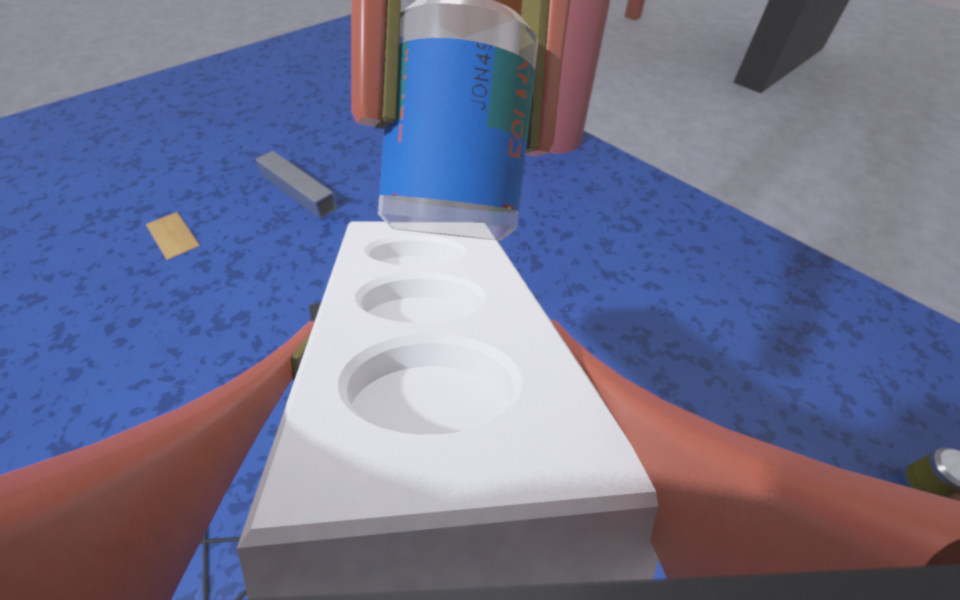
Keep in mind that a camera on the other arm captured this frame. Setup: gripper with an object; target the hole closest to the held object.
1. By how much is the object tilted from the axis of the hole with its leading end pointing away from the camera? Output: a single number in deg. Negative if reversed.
-14.6
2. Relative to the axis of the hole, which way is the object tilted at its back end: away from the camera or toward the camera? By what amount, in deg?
away, 14.6 degrees
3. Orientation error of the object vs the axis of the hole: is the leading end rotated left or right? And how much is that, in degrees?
left, 4.6 degrees
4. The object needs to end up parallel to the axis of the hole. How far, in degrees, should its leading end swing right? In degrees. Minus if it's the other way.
4.6
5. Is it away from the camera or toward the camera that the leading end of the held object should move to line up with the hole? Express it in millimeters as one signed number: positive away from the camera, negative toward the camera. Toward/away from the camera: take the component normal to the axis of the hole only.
-0.8
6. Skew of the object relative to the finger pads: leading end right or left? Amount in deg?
left, 0.9 degrees
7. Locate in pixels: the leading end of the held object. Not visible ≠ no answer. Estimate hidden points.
x=446, y=234
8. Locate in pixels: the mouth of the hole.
x=431, y=375
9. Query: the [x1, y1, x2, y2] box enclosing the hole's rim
[346, 337, 513, 428]
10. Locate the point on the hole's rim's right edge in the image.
x=513, y=375
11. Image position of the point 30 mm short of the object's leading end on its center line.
x=467, y=23
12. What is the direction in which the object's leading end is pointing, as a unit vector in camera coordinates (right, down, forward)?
[-0.11, 0.98, 0.14]
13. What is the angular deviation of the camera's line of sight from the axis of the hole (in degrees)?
57.7 degrees
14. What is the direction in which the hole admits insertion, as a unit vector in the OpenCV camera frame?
[-0.05, 0.92, 0.39]
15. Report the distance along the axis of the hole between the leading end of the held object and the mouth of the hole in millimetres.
24.5 mm
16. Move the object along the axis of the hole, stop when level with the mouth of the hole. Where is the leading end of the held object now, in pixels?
x=444, y=373
